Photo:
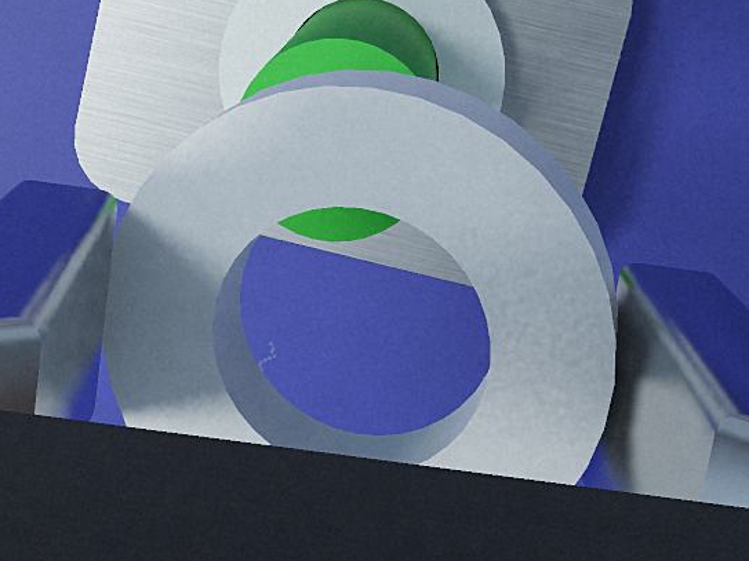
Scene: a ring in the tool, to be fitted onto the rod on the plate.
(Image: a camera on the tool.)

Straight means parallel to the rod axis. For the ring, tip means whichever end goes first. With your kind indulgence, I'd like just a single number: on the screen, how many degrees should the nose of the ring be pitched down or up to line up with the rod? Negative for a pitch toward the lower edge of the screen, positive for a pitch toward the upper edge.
-2.5°
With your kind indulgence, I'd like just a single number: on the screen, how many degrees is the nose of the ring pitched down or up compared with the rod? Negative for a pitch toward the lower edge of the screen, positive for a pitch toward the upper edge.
+2.5°
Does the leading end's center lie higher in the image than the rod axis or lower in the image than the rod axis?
Lower
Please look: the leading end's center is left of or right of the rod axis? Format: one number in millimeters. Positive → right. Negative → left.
4.7
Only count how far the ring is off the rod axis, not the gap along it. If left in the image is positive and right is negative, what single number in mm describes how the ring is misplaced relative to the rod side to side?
-4.7 mm
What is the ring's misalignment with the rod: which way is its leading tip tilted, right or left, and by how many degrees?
Right, 8.6 degrees
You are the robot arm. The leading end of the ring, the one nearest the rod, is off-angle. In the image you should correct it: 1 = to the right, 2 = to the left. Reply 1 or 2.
2
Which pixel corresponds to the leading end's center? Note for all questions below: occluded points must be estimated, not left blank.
(367, 311)
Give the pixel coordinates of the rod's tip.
(335, 141)
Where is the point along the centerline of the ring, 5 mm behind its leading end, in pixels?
(355, 331)
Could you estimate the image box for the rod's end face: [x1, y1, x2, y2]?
[233, 39, 438, 241]
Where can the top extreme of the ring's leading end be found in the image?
(366, 69)
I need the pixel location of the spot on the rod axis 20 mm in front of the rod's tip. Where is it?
(321, 179)
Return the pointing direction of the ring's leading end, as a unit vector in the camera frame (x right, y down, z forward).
[0.21, -0.20, 0.96]
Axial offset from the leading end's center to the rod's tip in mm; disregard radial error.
Unclear when looking along the axis: roughly 27 to 43 mm. A look from the side would settle it.
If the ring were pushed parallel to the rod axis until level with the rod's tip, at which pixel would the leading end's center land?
(380, 226)
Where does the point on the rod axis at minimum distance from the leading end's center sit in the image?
(311, 204)
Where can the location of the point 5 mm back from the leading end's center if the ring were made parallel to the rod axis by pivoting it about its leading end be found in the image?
(365, 329)
